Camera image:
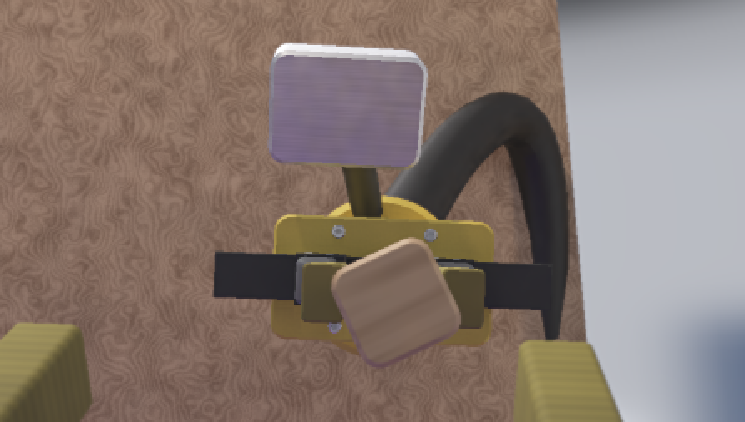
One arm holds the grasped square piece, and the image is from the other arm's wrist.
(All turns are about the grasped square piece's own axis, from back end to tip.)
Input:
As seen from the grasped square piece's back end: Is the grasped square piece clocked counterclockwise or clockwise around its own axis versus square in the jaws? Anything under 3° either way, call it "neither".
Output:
Clockwise
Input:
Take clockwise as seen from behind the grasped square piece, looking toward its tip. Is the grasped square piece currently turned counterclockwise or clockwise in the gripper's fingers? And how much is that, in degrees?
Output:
Clockwise, 27°
